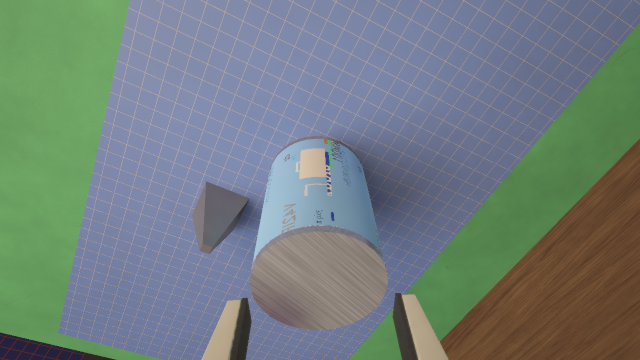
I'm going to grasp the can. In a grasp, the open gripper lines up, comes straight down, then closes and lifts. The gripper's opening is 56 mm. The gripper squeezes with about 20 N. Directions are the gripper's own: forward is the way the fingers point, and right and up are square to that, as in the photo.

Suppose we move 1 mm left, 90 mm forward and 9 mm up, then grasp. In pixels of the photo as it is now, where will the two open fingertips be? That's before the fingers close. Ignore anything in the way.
(268, 173) and (365, 170)

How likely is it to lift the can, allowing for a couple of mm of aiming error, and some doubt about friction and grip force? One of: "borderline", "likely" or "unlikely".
unlikely

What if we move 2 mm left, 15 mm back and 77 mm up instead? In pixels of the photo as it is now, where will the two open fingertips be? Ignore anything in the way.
(198, 149) and (422, 143)

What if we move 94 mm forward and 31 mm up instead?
(266, 133) and (366, 130)

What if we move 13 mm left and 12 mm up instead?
(211, 287) and (361, 283)

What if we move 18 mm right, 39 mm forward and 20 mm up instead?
(297, 207) and (422, 203)

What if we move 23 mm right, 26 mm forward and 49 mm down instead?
(313, 330) and (422, 327)

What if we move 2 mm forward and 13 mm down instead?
(254, 326) and (390, 322)

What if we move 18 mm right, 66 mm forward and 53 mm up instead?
(293, 115) and (414, 112)
